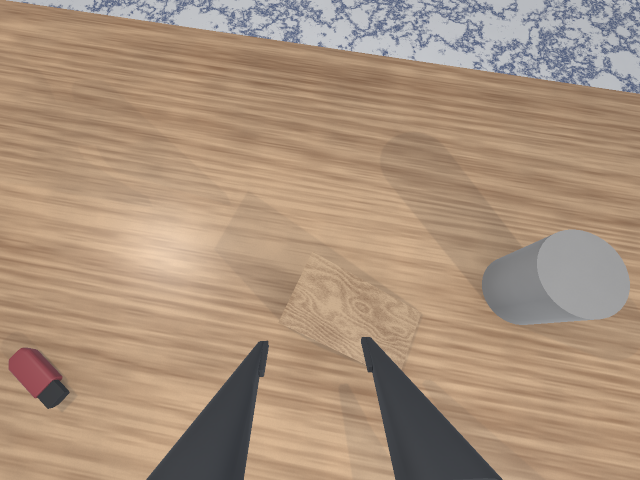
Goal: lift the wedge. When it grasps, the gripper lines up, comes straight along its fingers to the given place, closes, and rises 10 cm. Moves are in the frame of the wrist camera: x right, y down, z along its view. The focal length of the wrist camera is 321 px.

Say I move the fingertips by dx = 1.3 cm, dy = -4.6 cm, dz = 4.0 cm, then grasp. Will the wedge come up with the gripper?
No.
